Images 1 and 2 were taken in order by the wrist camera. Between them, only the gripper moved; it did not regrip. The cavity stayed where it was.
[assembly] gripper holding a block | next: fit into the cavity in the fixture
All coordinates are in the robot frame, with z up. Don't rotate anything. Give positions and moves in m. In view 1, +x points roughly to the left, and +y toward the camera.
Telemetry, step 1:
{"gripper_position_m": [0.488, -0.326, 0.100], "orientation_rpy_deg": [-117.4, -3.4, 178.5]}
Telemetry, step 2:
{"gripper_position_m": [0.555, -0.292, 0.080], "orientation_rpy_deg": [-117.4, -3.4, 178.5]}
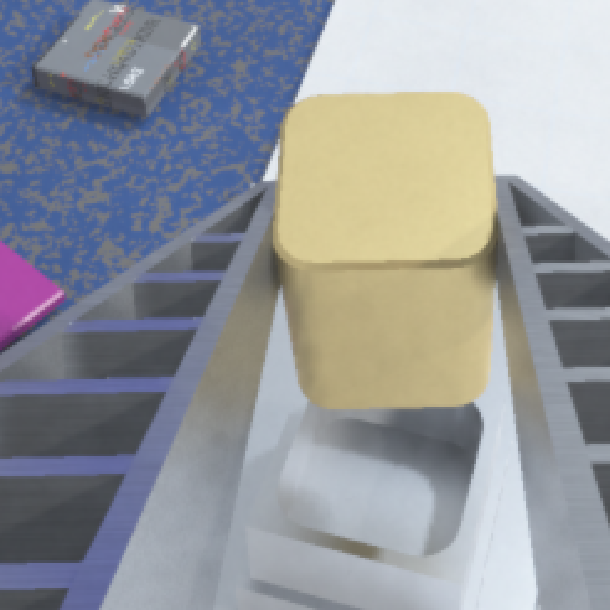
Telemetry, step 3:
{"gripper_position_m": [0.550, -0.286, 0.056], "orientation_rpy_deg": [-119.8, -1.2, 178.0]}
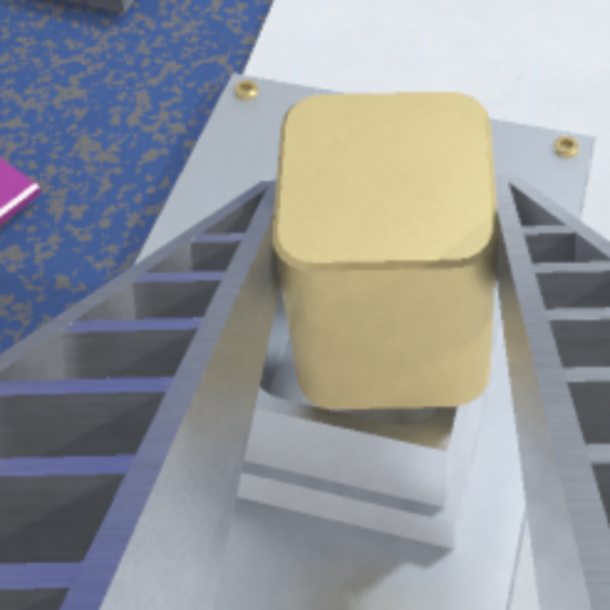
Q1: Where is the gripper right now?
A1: [0.550, -0.286, 0.056]

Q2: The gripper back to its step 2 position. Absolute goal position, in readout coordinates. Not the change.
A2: [0.555, -0.292, 0.080]

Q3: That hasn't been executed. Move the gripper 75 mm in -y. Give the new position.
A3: [0.550, -0.361, 0.056]
